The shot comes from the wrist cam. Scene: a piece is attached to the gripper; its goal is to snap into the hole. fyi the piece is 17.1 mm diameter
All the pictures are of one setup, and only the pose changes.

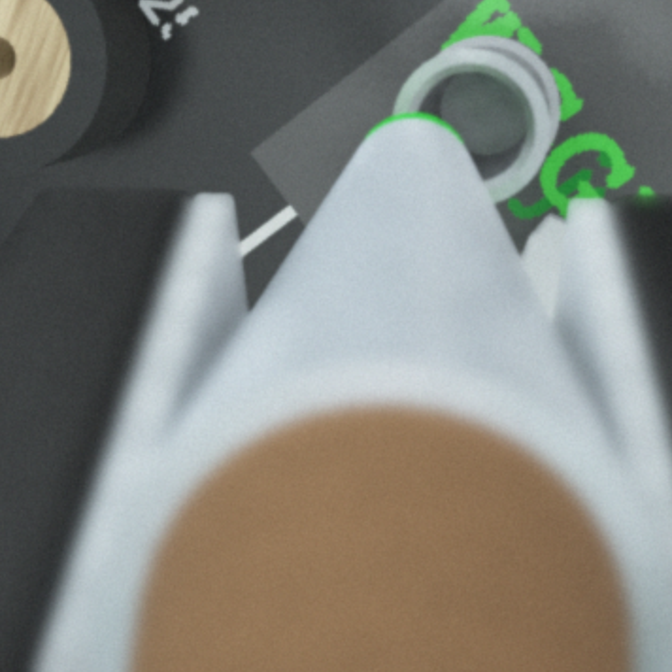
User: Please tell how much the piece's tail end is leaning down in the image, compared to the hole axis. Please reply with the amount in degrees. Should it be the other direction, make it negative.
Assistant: -1
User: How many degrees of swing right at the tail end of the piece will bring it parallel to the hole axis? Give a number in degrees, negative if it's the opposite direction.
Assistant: -8
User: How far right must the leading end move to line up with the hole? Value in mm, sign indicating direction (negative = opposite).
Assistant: +8.3

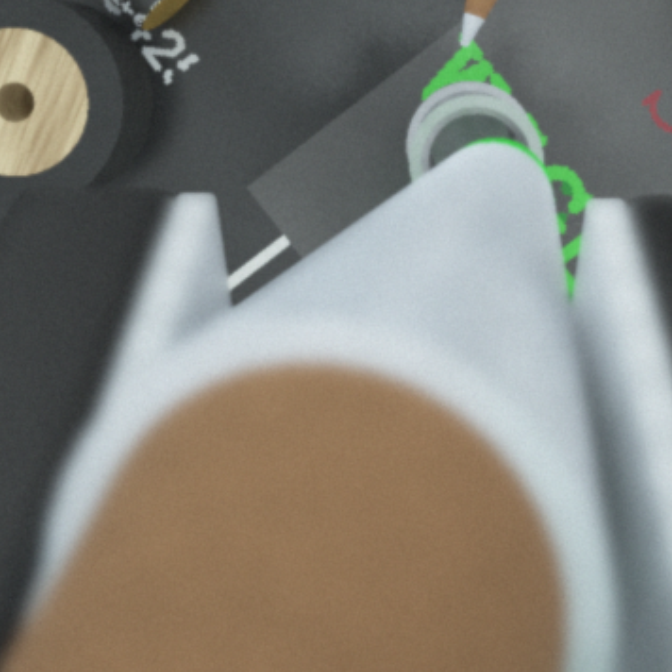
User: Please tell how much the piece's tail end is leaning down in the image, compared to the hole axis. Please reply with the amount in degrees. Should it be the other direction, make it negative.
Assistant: -2
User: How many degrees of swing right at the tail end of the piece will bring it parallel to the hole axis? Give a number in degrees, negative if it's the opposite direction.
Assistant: +6
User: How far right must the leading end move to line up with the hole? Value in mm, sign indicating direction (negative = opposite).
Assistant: -1.9
